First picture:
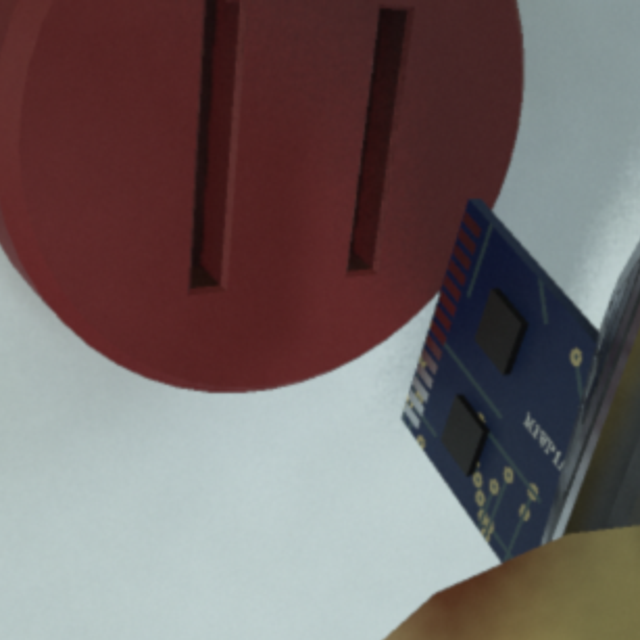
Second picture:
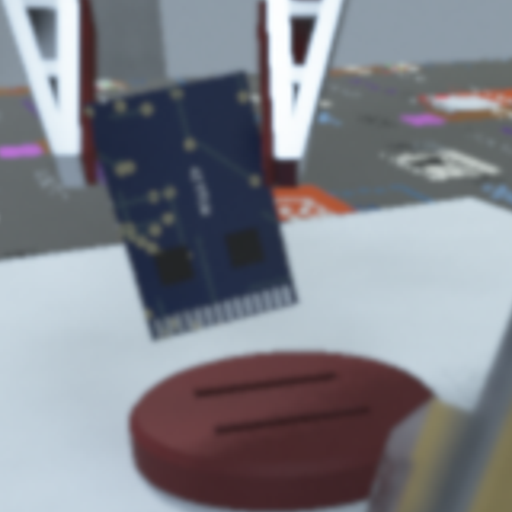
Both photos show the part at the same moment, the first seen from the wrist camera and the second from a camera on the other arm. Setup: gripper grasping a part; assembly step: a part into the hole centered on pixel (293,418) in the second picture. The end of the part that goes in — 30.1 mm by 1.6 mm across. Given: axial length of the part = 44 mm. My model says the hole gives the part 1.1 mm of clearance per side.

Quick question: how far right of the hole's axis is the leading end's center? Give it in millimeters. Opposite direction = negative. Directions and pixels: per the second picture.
-12.1
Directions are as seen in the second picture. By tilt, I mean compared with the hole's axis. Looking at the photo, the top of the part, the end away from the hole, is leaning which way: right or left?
left
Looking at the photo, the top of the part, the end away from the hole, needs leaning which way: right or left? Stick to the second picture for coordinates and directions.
right
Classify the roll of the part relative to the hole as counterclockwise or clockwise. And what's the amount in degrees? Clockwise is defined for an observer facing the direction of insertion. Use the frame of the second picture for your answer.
2 deg clockwise
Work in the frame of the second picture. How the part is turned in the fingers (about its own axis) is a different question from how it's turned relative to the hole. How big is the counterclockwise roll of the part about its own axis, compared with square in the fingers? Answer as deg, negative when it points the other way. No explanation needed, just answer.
9
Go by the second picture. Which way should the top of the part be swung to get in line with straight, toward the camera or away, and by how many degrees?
Toward the camera, 5°
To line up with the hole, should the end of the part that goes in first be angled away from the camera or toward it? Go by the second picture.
away
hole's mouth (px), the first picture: (378, 148)
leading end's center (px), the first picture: (437, 313)
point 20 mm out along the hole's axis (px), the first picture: (476, 212)
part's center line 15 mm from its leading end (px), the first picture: (500, 394)
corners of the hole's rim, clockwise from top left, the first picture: (382, 9), (410, 11), (375, 270), (349, 273)
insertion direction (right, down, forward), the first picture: [-0.65, -0.52, 0.56]
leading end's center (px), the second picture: (226, 322)
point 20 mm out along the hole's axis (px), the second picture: (287, 325)
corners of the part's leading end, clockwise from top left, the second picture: (151, 340), (297, 302), (299, 303), (152, 342)
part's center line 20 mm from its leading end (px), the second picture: (199, 220)
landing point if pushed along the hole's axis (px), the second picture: (234, 419)
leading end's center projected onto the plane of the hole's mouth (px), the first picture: (340, 240)
